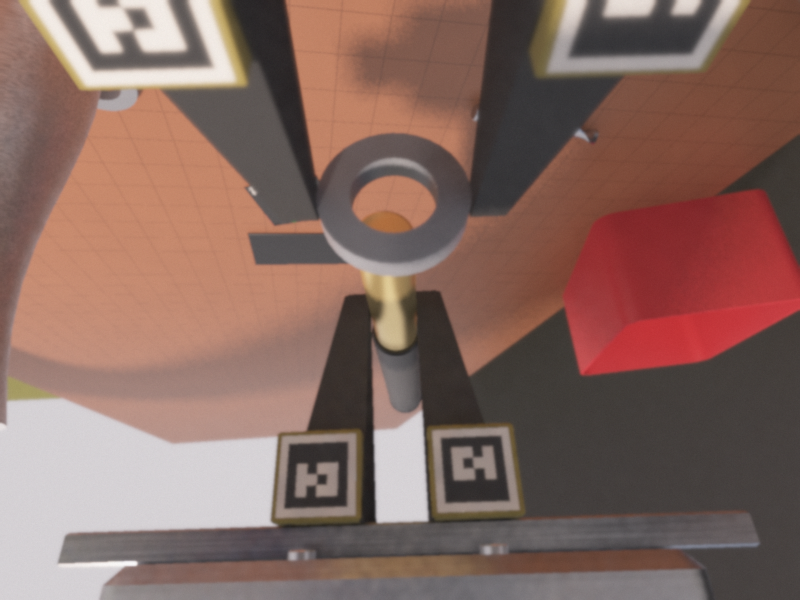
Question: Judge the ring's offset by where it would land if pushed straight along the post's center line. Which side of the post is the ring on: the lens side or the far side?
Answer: the far side
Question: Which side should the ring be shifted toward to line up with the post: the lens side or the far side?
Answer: the lens side
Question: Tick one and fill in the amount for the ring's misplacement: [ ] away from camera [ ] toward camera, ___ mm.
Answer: Away from camera, 3.7 mm
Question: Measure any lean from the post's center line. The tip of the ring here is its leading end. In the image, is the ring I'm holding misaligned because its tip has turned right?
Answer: No
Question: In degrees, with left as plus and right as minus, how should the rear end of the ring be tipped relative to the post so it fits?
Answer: +2°
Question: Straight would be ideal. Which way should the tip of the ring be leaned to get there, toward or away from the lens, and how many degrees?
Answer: Toward the lens, 2°
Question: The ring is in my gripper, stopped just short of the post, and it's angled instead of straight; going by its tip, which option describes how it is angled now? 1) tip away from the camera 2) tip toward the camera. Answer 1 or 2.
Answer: 1
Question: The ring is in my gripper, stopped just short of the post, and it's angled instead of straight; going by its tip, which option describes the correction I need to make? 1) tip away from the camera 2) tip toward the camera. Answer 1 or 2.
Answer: 2
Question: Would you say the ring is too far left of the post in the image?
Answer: No
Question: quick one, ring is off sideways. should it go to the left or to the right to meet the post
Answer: to the left
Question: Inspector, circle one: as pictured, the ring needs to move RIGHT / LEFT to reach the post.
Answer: Left
